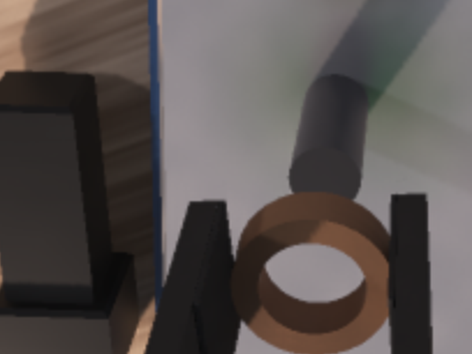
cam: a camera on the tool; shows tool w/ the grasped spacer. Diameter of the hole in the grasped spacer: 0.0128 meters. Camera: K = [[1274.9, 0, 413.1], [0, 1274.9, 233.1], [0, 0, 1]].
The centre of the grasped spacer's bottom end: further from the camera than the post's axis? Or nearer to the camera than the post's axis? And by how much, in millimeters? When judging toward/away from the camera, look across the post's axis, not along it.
Nearer, 6 mm
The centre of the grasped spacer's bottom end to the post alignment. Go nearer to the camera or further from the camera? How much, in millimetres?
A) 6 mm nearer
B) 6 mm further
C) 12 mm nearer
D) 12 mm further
B
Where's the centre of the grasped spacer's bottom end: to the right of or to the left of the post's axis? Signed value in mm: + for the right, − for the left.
0
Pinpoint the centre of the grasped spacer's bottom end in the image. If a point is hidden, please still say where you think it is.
(316, 259)
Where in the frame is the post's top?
(324, 179)
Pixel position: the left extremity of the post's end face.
(288, 174)
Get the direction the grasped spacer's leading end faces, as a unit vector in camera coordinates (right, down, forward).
[0.00, -0.52, 0.85]
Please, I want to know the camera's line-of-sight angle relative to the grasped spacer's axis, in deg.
33.0°
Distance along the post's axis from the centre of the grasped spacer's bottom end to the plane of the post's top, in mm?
31 mm
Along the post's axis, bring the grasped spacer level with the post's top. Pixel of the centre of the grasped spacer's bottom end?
(333, 144)
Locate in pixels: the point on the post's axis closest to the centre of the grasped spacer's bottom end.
(306, 298)
